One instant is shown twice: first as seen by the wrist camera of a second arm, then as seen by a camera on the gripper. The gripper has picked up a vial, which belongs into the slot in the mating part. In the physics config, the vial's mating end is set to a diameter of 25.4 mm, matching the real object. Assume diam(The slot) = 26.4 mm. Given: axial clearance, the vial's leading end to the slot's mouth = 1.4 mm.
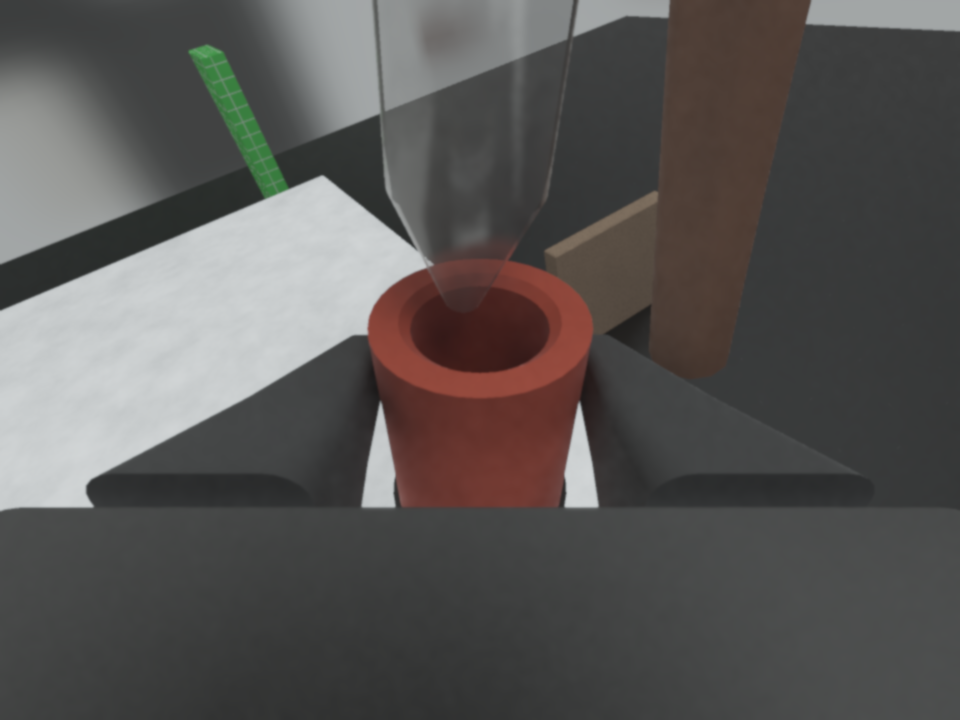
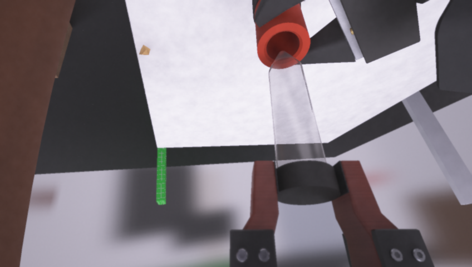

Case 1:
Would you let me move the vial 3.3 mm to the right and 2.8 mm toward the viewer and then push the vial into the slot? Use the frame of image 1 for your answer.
Not yet. Tilt the vial's tail end 3° to the left, pivoting on its tip. Then make that move, and slide it straight in.
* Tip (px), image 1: (462, 301)
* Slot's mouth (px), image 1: (479, 316)
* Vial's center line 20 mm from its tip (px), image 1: (466, 201)
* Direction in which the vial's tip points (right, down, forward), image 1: [-0.06, 0.73, 0.69]
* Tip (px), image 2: (282, 54)
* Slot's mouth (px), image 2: (283, 48)
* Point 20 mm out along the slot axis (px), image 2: (286, 65)
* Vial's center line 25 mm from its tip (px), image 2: (285, 74)
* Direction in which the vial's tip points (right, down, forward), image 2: [0.03, -0.82, 0.57]
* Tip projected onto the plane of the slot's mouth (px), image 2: (282, 53)
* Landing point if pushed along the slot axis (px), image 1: (462, 308)
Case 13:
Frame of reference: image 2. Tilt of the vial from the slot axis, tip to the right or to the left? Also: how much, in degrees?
0°
